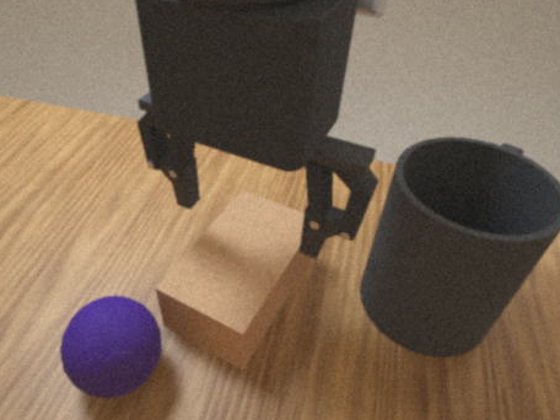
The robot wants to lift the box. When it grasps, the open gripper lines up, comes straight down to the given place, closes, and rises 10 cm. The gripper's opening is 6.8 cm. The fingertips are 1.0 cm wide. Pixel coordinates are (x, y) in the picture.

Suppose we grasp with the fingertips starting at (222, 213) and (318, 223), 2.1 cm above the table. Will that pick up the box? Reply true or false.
false
